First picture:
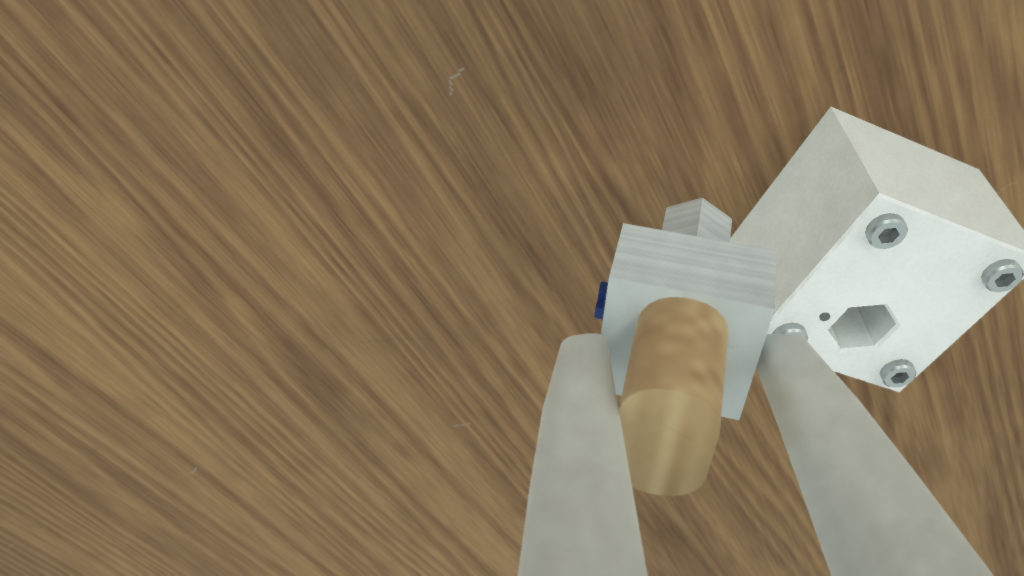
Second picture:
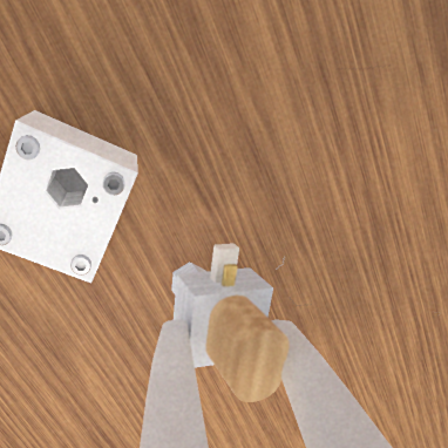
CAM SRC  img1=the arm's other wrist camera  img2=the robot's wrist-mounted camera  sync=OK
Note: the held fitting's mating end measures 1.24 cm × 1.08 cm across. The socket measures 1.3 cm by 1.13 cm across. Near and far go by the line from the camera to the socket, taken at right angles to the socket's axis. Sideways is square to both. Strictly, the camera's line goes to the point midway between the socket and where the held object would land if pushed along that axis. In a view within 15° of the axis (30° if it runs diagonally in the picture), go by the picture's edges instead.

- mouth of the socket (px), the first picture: (862, 329)
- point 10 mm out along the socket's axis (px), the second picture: (62, 197)
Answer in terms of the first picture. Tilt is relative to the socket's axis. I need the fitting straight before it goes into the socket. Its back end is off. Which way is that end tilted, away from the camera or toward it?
Toward the camera.
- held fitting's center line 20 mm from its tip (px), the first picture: (684, 303)
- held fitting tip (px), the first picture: (696, 226)
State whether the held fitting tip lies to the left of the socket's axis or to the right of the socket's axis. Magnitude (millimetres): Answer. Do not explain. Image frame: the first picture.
20.7 mm left
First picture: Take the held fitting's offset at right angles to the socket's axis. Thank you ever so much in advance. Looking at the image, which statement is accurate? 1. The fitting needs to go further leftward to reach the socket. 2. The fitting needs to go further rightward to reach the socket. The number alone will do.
2
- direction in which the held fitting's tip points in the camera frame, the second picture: [-0.27, -0.46, 0.85]
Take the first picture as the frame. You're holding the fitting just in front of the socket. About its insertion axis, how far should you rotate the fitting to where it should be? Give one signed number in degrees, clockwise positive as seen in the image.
+21.3°
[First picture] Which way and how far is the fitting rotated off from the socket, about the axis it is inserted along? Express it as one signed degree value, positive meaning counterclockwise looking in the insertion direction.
+21.3°
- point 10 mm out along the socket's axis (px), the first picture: (879, 367)
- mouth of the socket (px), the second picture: (66, 188)
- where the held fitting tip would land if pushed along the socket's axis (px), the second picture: (186, 273)
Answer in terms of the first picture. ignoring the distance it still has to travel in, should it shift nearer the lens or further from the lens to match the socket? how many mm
further from the lens, 41.9 mm
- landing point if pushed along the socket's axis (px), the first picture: (692, 211)
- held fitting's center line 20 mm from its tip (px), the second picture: (212, 309)
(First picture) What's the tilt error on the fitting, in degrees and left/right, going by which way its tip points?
12.6° right
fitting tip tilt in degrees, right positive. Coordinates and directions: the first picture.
12.6
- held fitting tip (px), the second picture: (187, 279)
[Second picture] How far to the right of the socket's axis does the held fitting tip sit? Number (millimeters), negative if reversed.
37.6
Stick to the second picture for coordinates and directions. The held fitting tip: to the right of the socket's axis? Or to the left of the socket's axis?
right
